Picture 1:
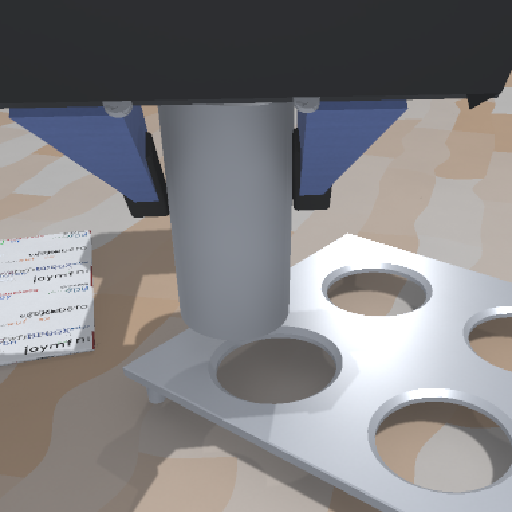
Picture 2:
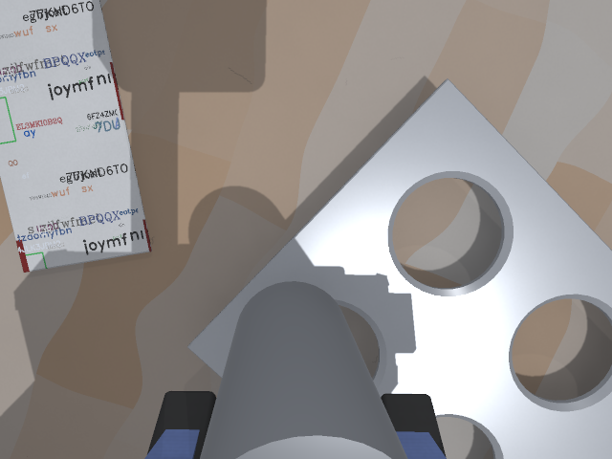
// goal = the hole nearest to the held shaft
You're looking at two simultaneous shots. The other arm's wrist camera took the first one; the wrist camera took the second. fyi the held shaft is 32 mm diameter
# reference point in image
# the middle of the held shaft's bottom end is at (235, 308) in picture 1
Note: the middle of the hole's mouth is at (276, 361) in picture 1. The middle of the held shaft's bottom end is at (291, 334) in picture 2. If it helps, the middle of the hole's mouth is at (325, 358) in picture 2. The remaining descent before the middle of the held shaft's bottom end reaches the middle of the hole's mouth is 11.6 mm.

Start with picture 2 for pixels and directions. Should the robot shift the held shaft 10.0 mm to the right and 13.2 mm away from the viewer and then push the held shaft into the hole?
No. Tilt the held shaft's tail end 3.3° to the left and 3.4° toward the viewer, pivoting on its tip. Then make that move, and push it straight in.
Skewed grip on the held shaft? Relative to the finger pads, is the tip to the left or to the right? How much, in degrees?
left, 3.5°
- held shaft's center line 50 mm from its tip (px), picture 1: (228, 137)
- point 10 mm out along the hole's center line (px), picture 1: (274, 333)
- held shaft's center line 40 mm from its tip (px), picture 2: (299, 429)
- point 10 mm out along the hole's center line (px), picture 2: (327, 374)
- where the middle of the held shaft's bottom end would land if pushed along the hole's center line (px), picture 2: (292, 321)
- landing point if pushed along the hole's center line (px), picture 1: (239, 341)
